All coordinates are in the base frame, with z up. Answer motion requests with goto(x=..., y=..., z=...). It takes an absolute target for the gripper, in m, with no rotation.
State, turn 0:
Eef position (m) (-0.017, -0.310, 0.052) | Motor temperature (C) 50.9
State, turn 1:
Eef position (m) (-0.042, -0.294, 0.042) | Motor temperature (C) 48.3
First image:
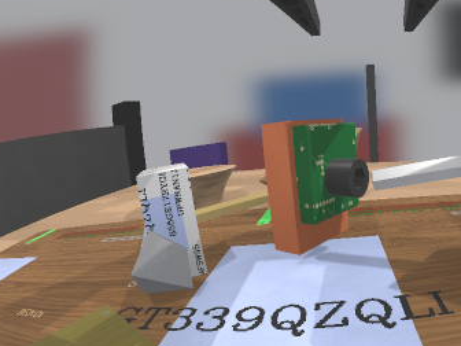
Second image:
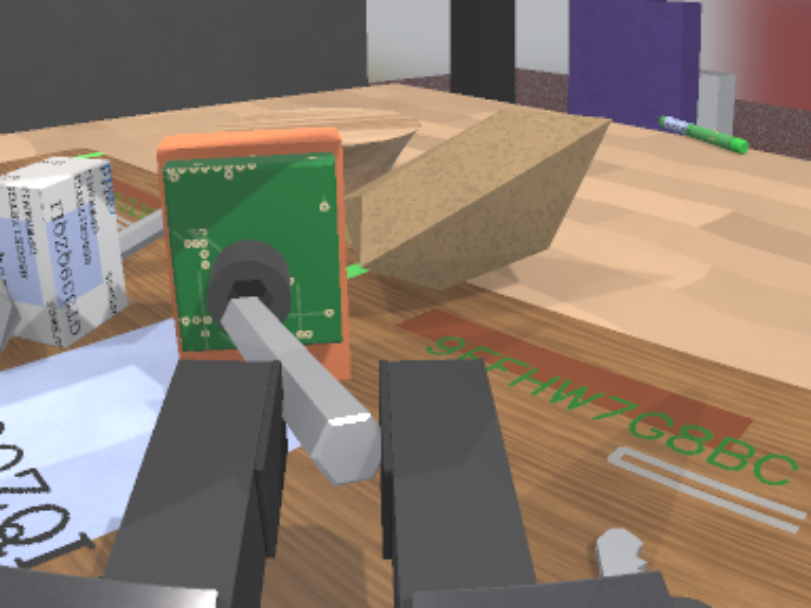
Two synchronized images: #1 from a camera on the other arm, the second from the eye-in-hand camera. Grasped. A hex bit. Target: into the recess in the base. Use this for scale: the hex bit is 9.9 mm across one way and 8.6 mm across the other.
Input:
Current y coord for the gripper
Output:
-0.294
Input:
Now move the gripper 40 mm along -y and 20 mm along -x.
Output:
goto(x=-0.062, y=-0.334, z=0.042)
